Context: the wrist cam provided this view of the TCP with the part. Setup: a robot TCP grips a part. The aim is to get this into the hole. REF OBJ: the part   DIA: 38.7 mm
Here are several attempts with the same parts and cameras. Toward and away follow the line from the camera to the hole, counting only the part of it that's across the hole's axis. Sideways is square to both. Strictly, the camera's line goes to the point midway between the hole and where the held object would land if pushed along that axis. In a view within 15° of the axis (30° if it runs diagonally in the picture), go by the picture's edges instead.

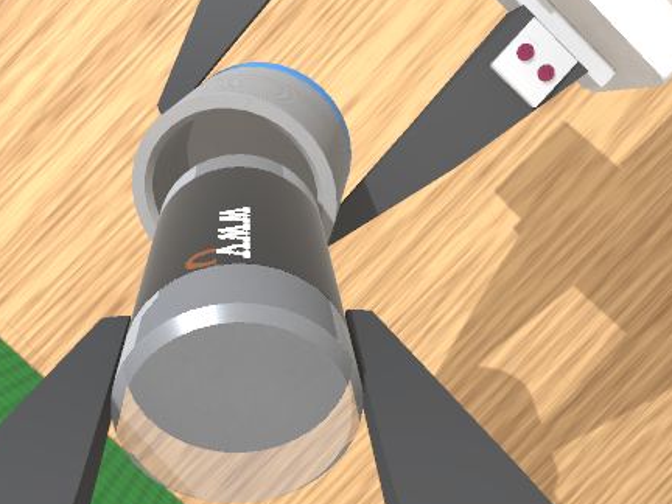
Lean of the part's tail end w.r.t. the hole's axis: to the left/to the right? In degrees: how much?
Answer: 13° right

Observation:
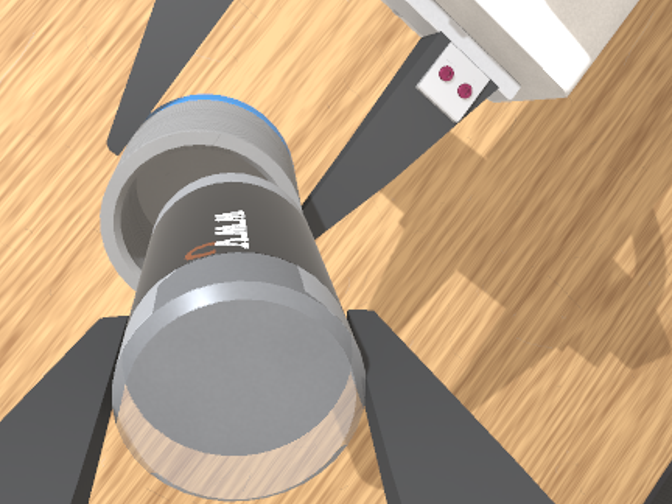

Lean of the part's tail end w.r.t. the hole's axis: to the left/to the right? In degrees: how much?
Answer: 2° right

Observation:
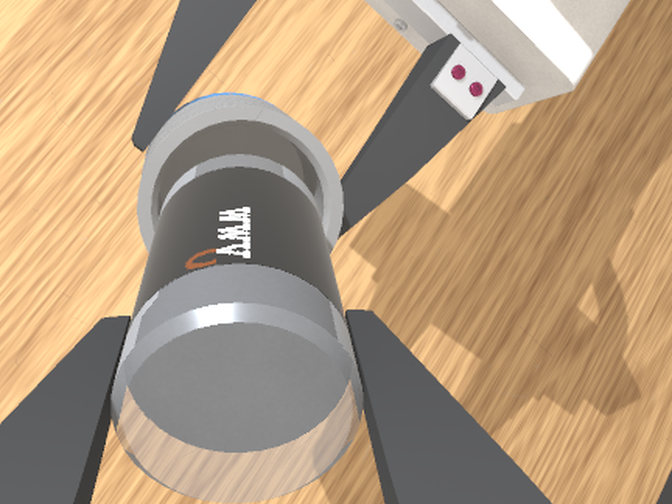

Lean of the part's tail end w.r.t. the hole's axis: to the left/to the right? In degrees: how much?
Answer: 8° left

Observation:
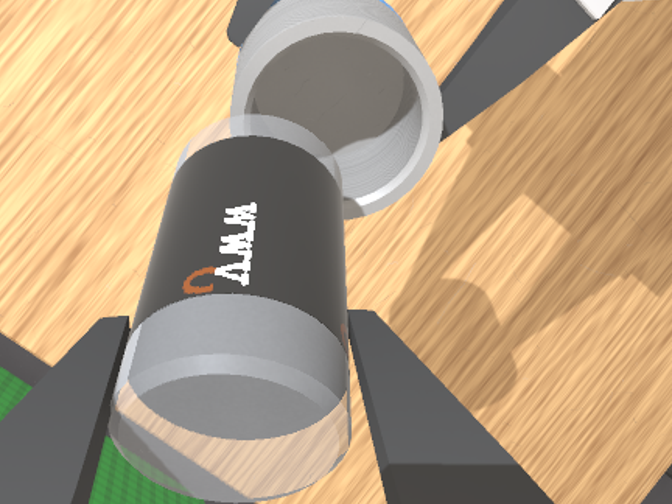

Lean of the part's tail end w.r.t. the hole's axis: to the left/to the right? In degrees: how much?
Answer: 4° left

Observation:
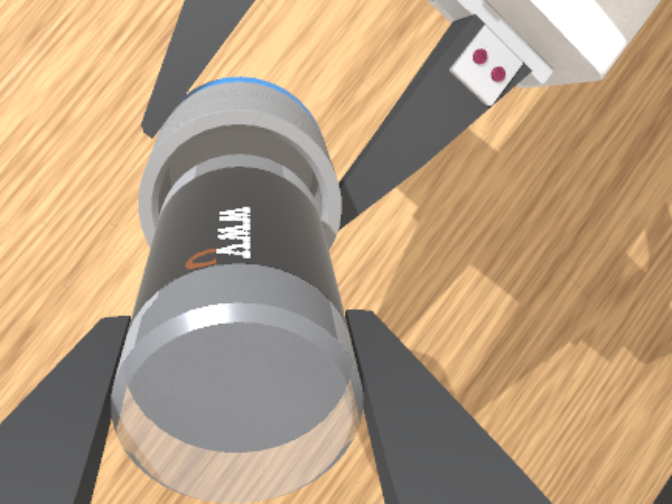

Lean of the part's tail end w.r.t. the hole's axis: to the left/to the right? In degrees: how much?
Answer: 0°

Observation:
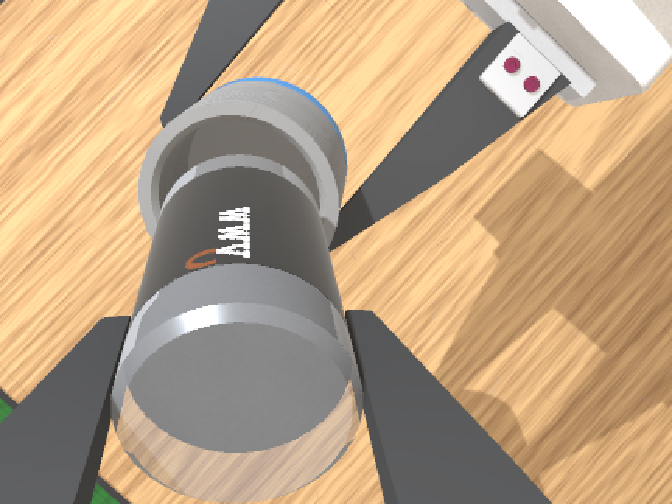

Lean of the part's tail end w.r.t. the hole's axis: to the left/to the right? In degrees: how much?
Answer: 11° right

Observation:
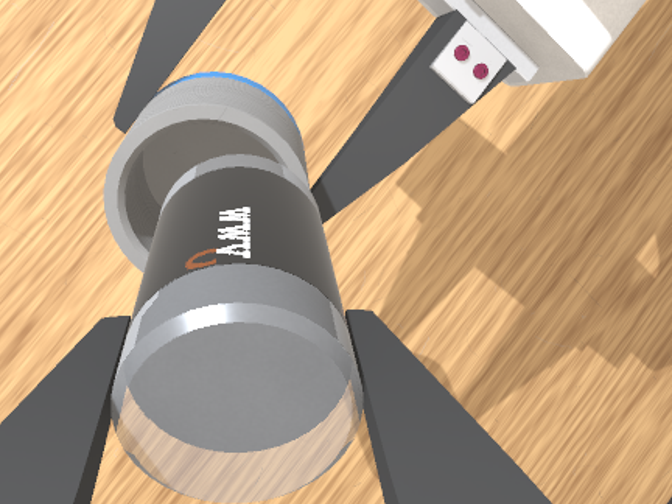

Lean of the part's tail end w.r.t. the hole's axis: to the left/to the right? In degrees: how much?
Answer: 2° right

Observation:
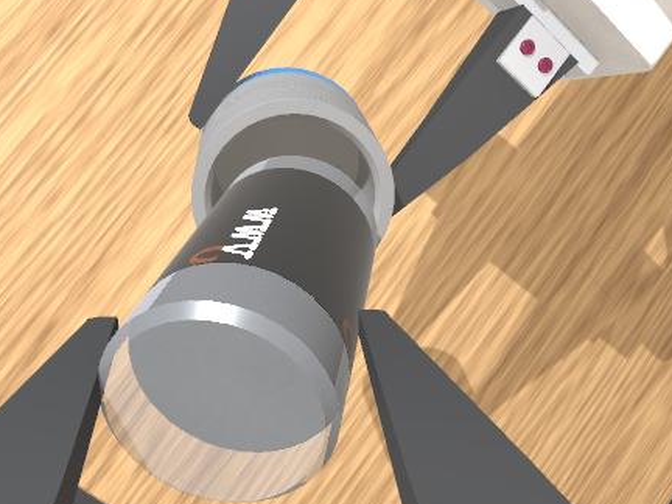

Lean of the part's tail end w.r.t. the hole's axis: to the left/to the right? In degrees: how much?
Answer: 14° left
